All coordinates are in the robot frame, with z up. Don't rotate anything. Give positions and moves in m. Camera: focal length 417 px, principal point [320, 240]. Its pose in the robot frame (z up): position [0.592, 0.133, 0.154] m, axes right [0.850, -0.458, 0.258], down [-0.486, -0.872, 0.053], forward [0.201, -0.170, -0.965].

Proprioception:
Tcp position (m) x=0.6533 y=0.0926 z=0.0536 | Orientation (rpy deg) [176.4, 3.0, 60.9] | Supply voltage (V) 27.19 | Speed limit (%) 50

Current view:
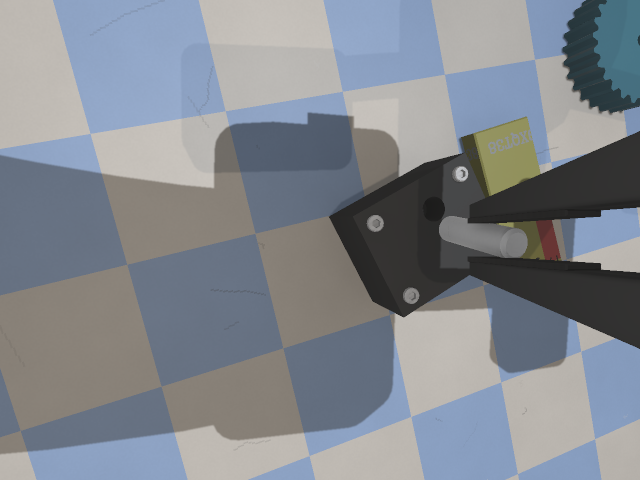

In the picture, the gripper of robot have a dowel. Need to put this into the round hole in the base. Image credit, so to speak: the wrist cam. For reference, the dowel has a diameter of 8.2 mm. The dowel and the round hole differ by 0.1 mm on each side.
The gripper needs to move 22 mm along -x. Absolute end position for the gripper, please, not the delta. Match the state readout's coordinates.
x=0.6313 y=0.0926 z=0.0536
